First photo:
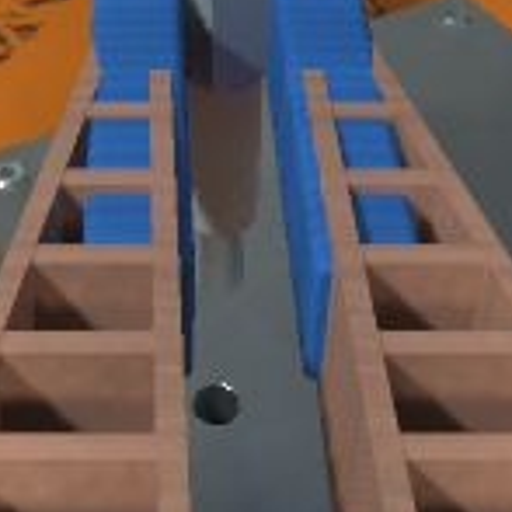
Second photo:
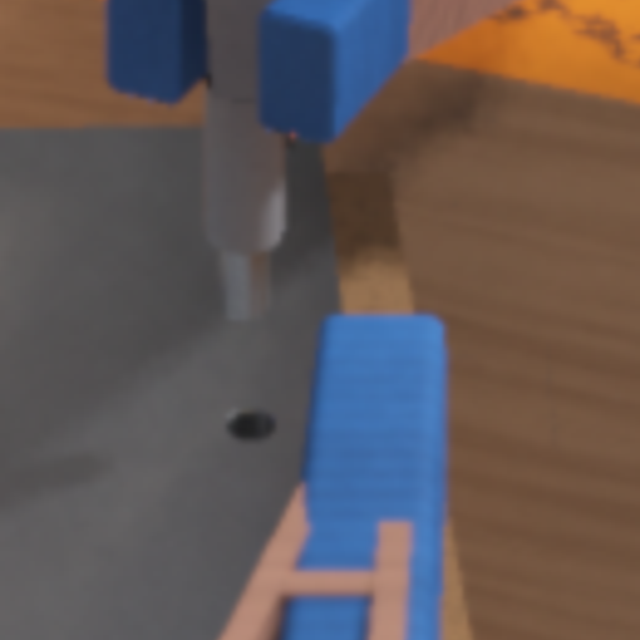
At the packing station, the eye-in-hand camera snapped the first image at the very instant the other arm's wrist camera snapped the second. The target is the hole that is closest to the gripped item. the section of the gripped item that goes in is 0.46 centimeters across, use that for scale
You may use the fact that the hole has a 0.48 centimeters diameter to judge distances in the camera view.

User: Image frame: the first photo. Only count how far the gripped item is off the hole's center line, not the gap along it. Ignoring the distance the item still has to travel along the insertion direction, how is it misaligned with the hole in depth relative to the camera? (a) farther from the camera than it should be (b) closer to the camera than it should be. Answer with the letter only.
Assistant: a

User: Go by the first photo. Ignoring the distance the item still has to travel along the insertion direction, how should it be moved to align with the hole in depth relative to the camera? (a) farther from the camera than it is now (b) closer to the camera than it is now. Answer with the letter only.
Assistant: b

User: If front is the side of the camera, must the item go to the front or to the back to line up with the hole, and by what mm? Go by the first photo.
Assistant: To the front, 1.8 mm.
